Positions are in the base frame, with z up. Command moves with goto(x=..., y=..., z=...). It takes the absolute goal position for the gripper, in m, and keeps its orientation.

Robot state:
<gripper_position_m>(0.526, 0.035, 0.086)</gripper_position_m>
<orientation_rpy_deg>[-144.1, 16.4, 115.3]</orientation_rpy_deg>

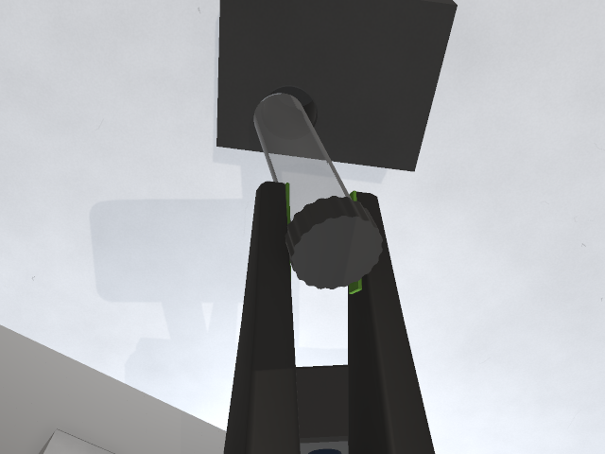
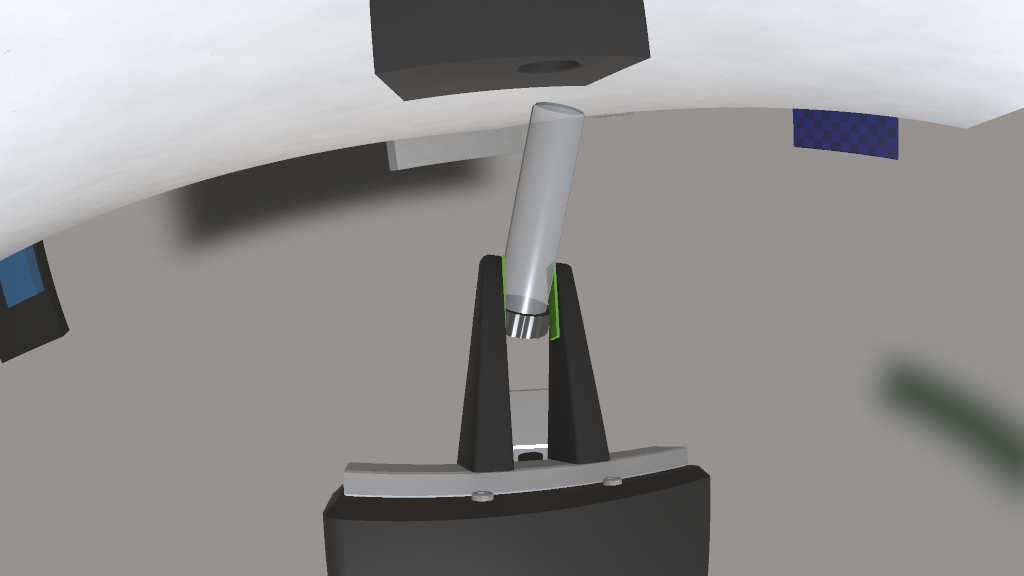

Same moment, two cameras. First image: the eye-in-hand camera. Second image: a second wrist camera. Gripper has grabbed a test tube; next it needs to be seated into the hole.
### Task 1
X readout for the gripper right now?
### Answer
0.526 m

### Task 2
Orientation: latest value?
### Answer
[-144.1, 16.4, 115.3]
